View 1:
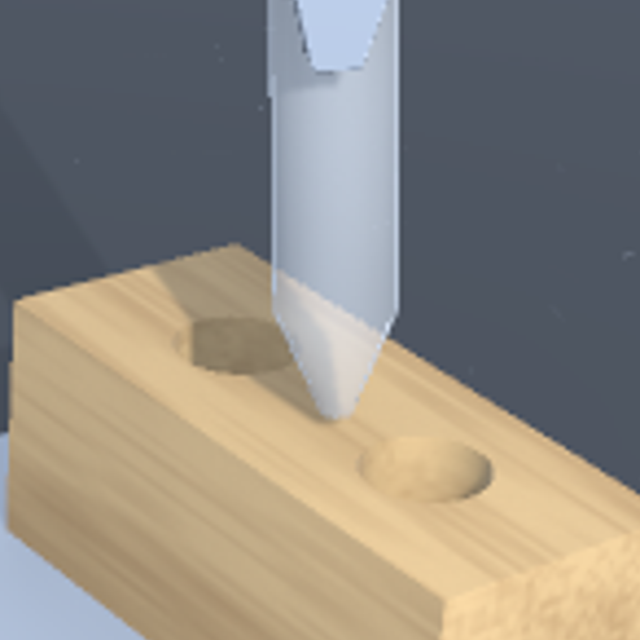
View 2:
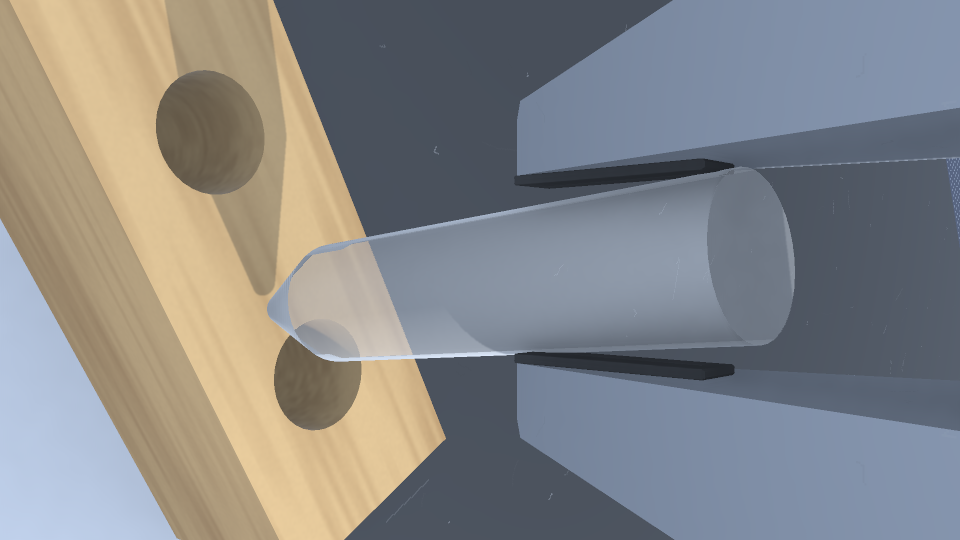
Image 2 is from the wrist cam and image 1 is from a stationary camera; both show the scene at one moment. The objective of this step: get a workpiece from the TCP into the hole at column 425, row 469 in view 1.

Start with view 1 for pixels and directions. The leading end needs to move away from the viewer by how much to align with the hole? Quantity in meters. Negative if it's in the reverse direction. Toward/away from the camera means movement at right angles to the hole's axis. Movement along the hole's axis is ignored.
-0.007
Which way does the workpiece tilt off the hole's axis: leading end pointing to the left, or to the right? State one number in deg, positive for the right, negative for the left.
5
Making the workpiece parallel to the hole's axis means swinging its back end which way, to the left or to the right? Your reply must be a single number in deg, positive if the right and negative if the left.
5
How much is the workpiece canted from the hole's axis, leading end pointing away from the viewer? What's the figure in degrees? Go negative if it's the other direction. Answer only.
-5
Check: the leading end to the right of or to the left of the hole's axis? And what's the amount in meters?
0.011 m left
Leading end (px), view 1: (336, 412)
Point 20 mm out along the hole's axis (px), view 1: (440, 307)
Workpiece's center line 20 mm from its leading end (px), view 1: (335, 245)
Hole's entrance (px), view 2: (319, 374)
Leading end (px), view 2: (278, 309)
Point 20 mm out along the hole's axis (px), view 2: (423, 386)
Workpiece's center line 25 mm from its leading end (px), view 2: (405, 294)
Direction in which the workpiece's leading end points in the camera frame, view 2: [-0.72, 0.09, 0.69]
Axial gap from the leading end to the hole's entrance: 0.002 m
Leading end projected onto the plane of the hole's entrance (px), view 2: (267, 308)
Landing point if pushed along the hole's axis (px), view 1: (335, 431)
